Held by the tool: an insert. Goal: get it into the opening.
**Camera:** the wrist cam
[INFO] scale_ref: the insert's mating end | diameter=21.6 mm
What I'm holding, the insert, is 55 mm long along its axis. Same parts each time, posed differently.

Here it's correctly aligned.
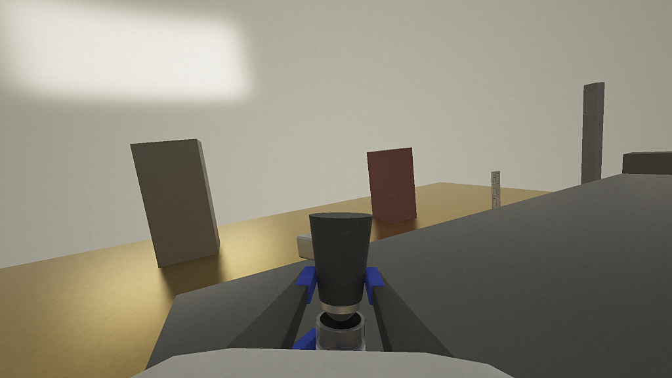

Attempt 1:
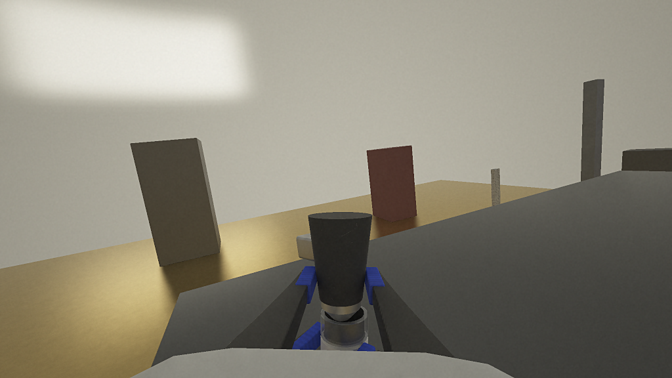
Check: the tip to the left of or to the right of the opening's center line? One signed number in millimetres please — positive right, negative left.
-1.7

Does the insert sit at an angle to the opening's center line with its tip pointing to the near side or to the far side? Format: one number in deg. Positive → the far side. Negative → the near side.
1
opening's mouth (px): (344, 311)
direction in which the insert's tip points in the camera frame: [0.01, 1.00, 0.01]

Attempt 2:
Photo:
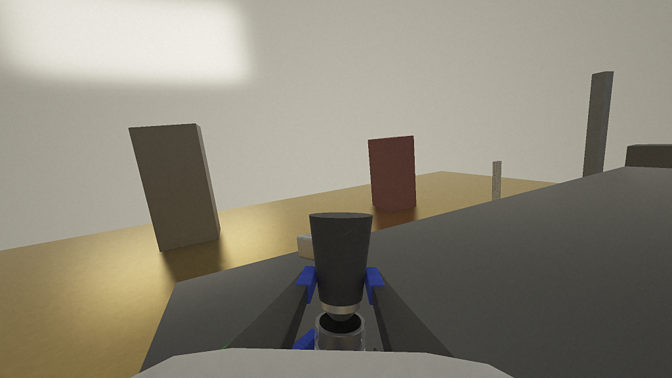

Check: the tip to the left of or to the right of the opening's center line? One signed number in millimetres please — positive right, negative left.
0.1

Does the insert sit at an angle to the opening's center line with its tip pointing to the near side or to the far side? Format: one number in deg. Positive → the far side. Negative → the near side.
-3
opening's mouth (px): (340, 320)
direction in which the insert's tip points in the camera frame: [0.00, 1.00, -0.01]

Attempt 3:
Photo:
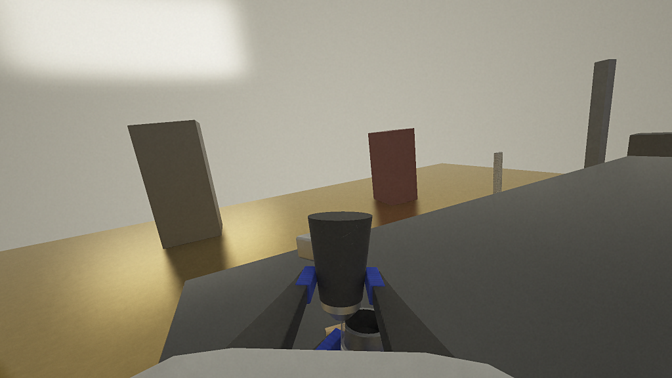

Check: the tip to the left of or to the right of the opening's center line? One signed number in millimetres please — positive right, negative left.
-13.3

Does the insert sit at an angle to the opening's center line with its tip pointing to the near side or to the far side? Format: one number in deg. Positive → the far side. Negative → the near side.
-2
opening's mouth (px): (366, 320)
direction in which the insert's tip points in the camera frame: [0.01, 1.00, 0.04]

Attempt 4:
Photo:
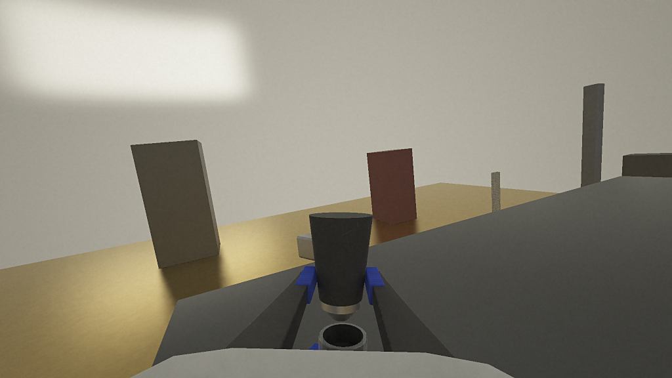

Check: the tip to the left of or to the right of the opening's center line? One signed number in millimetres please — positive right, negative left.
-1.3

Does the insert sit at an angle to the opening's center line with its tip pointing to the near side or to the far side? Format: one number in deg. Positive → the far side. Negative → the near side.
0
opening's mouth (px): (342, 334)
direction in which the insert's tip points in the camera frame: [0.00, 1.00, -0.01]

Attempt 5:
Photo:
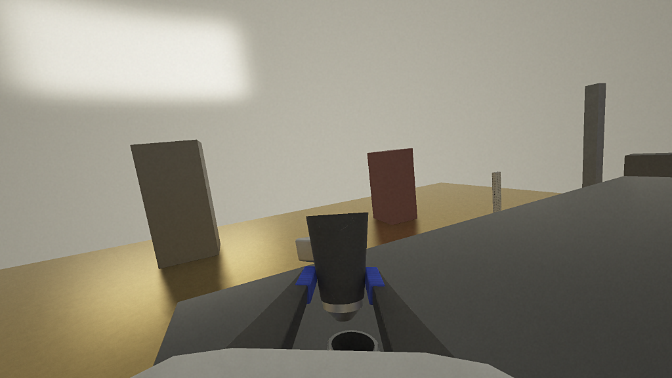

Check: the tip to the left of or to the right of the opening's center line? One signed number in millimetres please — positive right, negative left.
-4.8

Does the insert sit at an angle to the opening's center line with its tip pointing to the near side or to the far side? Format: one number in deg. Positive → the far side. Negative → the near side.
-5
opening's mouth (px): (352, 343)
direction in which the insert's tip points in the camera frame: [0.06, 0.99, -0.10]

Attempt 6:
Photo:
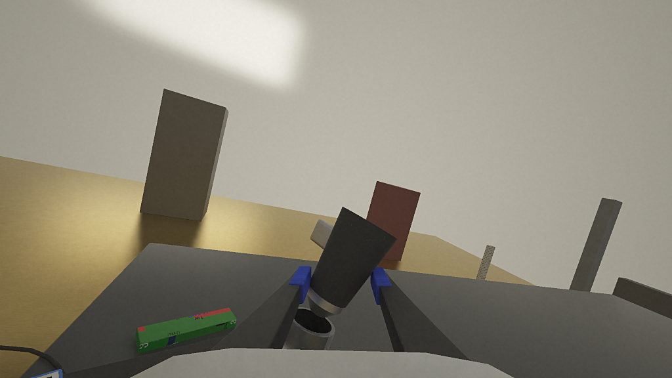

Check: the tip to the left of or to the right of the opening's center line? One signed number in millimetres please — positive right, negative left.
0.9

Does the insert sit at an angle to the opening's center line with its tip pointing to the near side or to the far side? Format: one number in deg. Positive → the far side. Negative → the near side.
-1
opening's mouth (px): (312, 320)
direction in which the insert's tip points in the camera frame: [-0.52, 0.85, -0.08]
